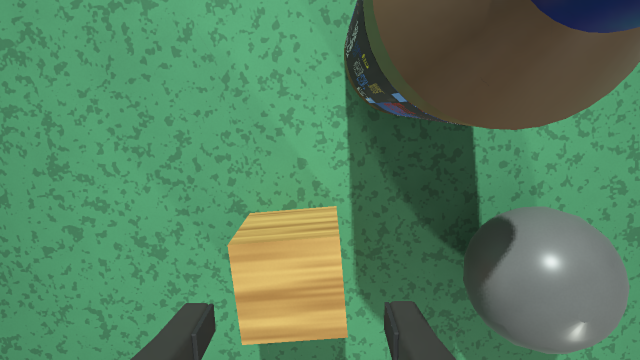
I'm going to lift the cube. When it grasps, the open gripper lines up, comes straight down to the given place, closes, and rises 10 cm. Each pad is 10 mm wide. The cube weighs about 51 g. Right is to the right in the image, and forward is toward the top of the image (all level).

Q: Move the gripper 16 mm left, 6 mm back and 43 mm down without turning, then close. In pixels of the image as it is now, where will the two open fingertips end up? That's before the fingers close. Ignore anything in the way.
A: (208, 275) and (334, 274)

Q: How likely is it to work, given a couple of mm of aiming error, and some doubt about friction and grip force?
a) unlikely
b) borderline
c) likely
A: a

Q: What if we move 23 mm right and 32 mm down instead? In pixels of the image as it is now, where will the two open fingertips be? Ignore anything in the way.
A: (291, 274) and (427, 273)

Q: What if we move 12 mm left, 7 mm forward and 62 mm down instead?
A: (227, 235) and (342, 234)

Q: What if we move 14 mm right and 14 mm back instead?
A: (258, 352) and (424, 351)

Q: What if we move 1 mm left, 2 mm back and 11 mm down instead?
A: (222, 306) and (377, 305)

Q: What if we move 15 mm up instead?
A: (200, 344) and (391, 343)

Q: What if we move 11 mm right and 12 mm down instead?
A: (252, 299) and (408, 298)

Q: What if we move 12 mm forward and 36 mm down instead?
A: (237, 244) and (372, 243)
